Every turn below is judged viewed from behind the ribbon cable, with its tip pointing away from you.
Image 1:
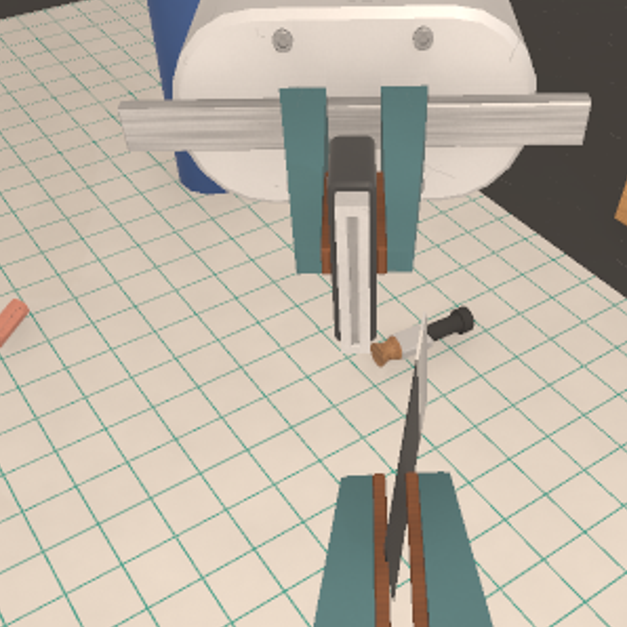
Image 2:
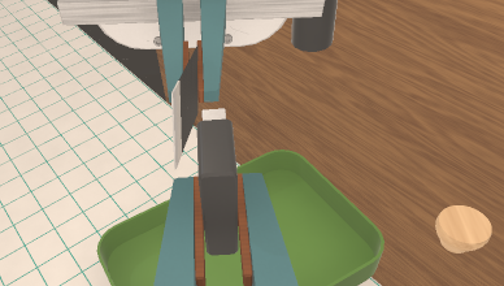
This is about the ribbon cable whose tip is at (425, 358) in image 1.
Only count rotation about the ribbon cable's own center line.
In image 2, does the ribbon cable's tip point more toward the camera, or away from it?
Toward
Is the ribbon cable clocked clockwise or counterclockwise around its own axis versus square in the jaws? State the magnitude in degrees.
1° counterclockwise
